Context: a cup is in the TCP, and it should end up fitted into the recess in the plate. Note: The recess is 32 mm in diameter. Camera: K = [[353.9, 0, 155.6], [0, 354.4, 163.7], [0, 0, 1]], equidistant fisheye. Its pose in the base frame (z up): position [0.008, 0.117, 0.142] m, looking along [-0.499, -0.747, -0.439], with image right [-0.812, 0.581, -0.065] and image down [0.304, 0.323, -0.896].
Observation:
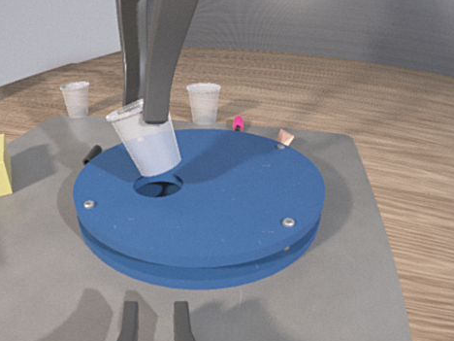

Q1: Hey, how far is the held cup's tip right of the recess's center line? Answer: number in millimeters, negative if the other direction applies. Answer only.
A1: +2.6
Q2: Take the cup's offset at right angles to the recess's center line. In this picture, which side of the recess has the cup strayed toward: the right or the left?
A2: It has strayed toward the right.
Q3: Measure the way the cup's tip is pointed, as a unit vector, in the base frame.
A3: [-0.17, 0.28, -0.94]
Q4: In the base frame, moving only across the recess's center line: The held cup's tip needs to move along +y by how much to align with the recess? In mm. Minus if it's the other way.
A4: -7.3
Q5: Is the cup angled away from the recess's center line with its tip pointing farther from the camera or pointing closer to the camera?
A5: closer
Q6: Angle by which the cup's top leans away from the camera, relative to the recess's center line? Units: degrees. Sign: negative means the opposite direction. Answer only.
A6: +8
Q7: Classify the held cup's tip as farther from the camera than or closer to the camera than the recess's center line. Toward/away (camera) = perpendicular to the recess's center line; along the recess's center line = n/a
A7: closer
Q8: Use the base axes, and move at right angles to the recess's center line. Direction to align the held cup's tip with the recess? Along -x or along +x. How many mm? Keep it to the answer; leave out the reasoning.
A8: -x, 1.9 mm
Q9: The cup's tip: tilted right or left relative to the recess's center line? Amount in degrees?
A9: right, 17 deg
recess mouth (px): (158, 184)
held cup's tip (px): (161, 166)
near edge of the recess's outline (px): (158, 197)
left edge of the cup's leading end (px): (141, 173)
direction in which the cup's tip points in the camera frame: [0.36, 0.89, 0.29]
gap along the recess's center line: 16.0 mm
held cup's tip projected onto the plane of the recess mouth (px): (162, 189)
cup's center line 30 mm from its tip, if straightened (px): (157, 118)
